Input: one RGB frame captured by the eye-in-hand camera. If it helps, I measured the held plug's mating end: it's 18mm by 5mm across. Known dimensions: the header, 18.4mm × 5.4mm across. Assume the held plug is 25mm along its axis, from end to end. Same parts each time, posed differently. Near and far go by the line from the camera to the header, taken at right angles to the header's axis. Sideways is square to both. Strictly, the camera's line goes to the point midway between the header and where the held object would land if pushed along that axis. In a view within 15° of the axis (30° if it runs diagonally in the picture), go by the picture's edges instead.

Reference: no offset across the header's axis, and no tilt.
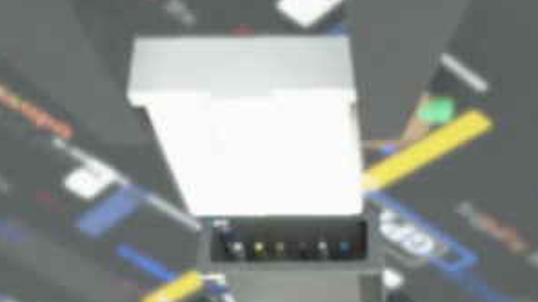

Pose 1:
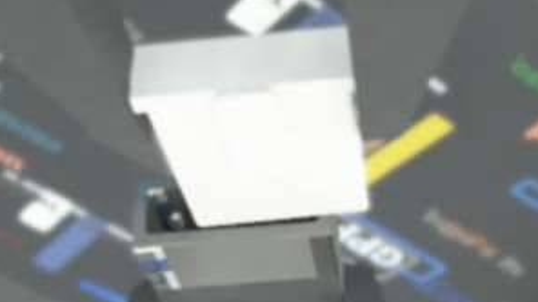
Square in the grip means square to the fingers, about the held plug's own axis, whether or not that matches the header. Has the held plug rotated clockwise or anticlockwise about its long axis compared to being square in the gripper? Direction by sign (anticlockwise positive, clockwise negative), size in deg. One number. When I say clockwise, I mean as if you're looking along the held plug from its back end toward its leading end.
5
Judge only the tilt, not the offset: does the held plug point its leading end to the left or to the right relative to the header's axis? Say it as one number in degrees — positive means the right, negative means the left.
1

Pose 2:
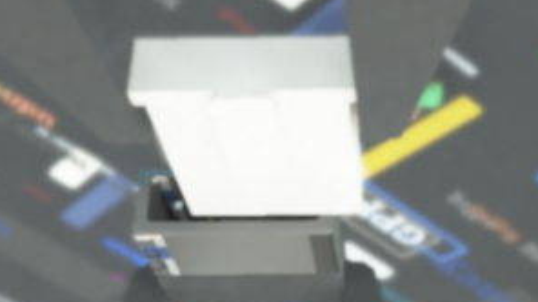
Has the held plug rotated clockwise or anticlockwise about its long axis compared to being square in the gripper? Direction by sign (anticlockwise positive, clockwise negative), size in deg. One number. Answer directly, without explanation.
0
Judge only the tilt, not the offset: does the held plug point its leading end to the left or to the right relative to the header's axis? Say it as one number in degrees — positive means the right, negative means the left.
0

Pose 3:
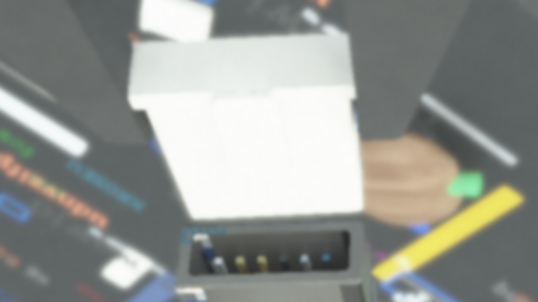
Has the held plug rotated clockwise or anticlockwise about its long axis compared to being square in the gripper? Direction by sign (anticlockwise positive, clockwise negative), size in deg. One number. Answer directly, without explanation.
2
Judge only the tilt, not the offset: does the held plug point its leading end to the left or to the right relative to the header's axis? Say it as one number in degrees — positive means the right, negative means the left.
-1
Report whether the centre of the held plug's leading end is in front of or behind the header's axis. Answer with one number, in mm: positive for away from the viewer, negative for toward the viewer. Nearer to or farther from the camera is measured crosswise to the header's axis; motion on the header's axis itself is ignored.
1

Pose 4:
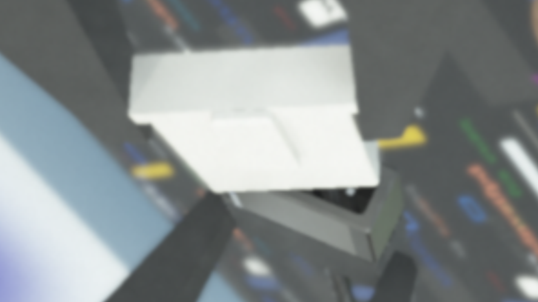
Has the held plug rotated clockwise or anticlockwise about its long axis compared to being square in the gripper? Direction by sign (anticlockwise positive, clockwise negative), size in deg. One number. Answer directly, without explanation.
0
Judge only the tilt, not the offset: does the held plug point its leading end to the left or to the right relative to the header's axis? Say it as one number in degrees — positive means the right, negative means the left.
4
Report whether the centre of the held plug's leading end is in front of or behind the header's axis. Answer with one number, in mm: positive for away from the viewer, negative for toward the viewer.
-2

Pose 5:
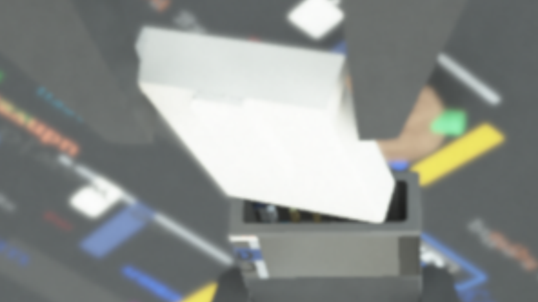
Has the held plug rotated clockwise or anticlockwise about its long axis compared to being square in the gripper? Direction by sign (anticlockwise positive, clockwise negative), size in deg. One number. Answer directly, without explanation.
-16
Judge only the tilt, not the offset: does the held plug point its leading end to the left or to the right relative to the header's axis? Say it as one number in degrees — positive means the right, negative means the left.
11
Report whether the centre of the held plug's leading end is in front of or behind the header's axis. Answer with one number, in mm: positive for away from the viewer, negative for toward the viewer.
-1

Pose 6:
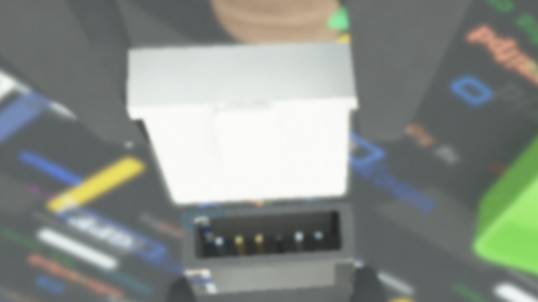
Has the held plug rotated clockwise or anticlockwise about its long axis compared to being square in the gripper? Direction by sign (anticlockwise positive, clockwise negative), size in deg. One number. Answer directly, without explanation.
4
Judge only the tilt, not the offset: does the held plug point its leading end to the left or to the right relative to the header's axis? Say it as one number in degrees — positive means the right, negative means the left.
0
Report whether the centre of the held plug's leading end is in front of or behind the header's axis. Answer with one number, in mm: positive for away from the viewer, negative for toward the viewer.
0

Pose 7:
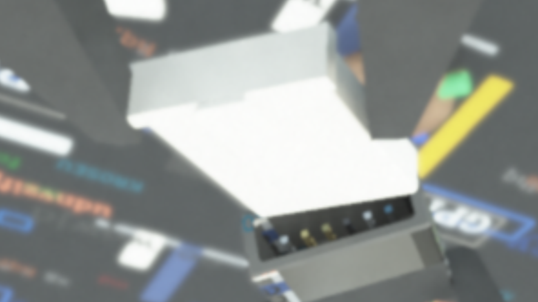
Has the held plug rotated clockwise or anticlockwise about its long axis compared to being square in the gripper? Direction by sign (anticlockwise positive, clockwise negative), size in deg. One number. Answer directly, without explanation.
0
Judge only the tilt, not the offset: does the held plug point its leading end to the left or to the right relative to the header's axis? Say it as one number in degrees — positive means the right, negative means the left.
9
